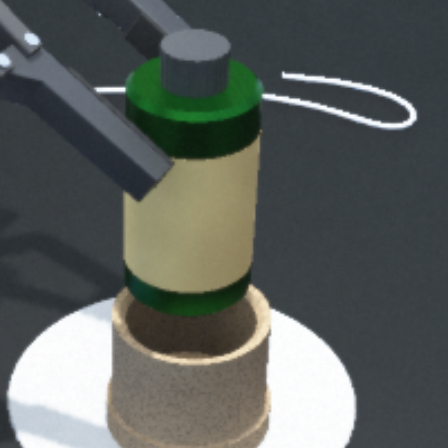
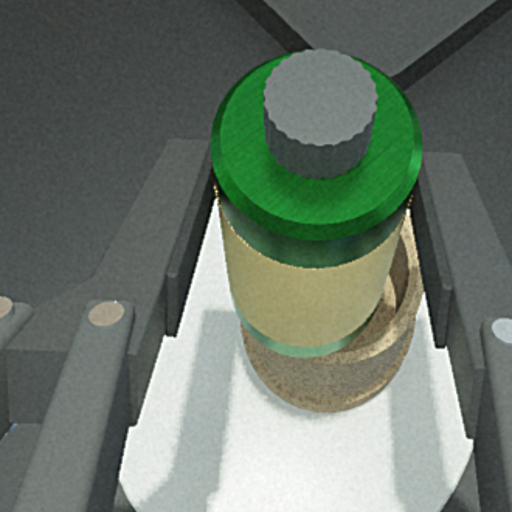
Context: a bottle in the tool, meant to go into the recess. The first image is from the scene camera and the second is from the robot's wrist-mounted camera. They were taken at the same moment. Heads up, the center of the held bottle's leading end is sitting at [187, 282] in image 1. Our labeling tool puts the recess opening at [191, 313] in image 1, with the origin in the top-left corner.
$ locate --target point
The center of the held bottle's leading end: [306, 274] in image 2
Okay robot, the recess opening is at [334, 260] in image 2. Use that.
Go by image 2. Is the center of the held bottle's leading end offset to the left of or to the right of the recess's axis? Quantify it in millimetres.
7.3 mm left
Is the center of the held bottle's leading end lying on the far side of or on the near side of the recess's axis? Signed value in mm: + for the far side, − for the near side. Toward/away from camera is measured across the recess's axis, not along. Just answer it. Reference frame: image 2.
-6.6
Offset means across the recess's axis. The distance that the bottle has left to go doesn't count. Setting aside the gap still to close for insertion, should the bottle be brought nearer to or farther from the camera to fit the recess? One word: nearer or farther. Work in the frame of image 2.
farther
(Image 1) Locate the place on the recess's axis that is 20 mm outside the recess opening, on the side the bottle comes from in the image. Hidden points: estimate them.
[193, 263]
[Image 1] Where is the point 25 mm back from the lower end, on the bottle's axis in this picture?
[189, 218]
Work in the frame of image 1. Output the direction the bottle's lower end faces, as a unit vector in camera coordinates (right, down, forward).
[-0.01, 0.81, 0.58]
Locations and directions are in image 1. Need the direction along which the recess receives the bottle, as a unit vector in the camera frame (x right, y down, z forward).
[-0.01, 0.81, 0.58]
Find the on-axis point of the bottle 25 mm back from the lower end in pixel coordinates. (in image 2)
[309, 235]
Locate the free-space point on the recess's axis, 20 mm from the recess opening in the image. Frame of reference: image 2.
[339, 230]
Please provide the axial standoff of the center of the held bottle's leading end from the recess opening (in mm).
5.4
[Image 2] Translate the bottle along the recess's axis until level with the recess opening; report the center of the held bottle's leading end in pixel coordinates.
[305, 281]
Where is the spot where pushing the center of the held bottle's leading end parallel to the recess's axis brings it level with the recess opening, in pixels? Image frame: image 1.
[186, 295]
